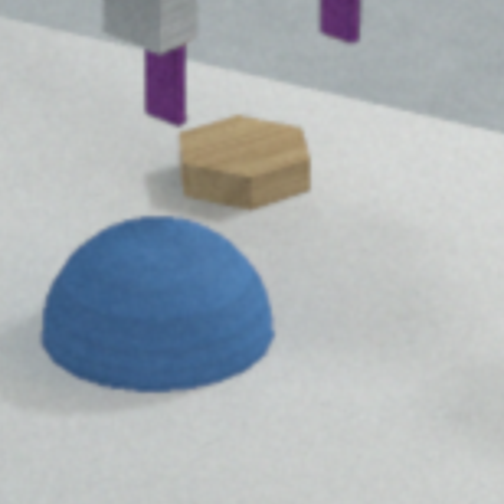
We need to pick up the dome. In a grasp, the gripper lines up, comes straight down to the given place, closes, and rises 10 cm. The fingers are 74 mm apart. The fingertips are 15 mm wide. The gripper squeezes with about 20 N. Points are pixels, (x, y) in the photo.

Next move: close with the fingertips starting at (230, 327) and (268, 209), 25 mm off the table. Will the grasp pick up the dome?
No.
